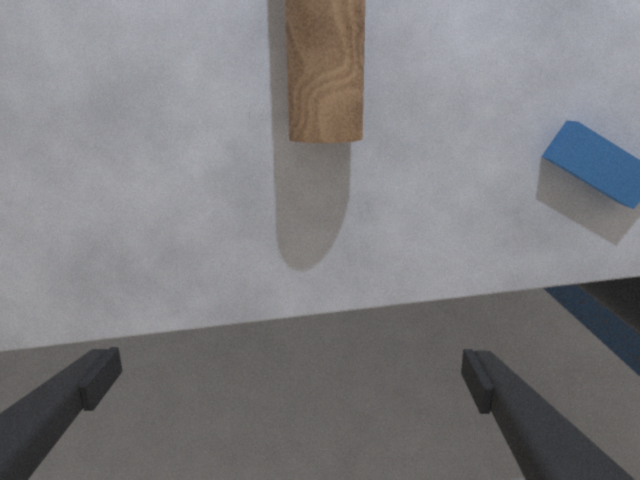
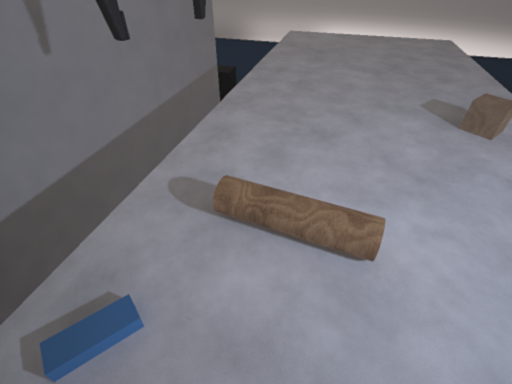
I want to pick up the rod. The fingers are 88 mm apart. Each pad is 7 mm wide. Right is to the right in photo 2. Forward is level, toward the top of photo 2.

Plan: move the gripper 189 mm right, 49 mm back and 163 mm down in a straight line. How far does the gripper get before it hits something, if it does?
About 207 mm
